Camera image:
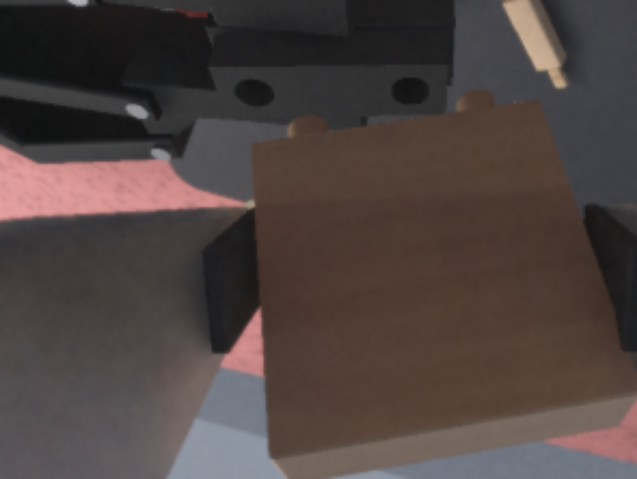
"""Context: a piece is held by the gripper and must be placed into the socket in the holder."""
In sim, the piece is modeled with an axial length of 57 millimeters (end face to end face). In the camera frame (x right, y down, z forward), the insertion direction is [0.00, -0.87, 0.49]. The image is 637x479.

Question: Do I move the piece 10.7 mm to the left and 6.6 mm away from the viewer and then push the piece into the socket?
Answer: Not yet. Tilt the piece's back end 9° to the left and 3° away from the viewer, pivoting on its leading end. Then make that move, and slide it straight in.
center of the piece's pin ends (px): [392, 113]
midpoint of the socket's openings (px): [332, 92]
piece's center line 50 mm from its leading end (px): [447, 388]
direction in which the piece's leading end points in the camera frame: [-0.17, -0.84, 0.52]
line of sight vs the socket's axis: 48°
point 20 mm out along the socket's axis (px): [325, 181]
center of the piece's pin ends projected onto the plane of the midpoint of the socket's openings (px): [392, 71]
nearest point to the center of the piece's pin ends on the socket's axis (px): [329, 134]
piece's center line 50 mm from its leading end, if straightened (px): [386, 398]
